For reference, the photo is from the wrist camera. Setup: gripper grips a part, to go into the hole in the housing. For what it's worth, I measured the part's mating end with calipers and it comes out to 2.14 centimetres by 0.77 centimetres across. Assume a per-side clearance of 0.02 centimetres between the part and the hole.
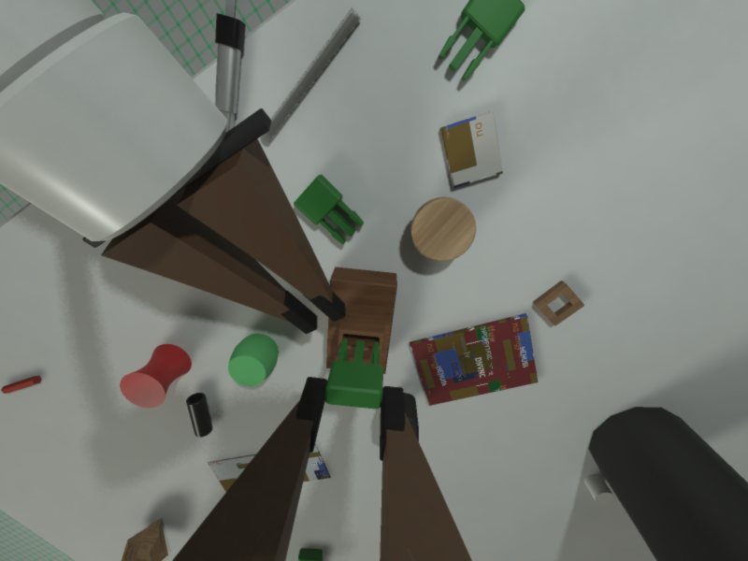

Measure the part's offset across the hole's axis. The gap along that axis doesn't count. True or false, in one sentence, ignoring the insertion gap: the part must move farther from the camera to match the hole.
True, it must move farther from the camera.
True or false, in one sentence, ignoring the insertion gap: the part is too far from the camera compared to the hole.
False, it is not too far from the camera.
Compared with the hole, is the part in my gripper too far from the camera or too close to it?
It's too close to the camera.
